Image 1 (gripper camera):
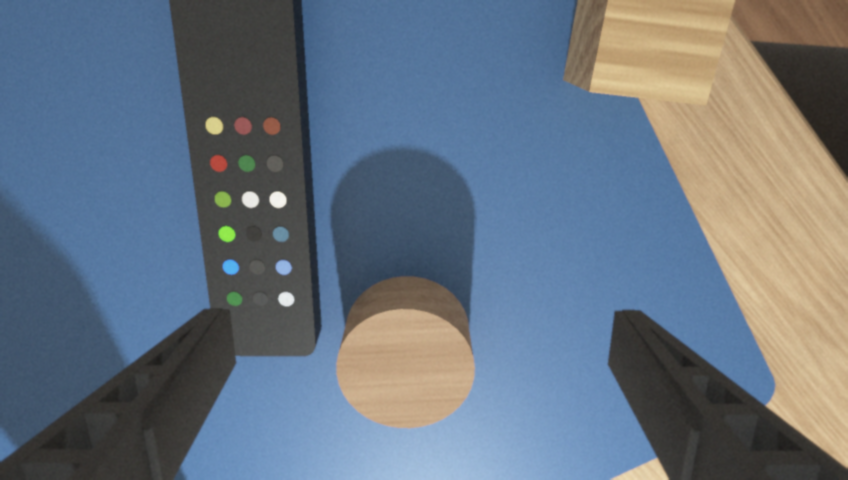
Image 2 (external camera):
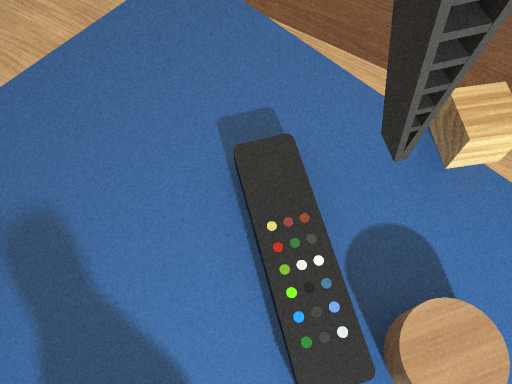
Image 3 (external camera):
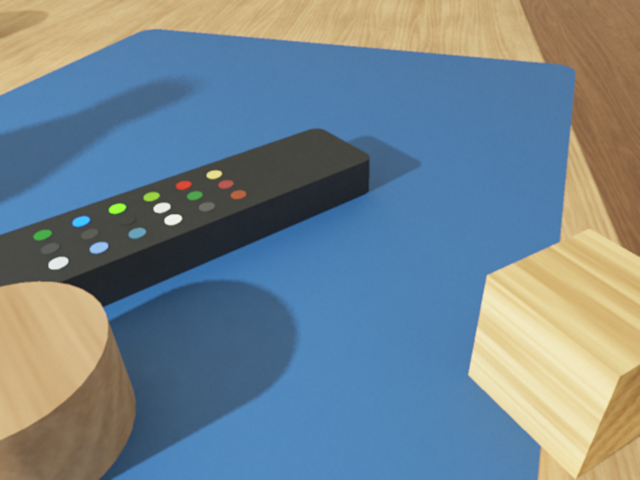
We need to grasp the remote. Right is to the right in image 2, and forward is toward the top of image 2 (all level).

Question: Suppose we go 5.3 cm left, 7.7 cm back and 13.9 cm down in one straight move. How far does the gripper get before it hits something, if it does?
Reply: About 14.0 cm
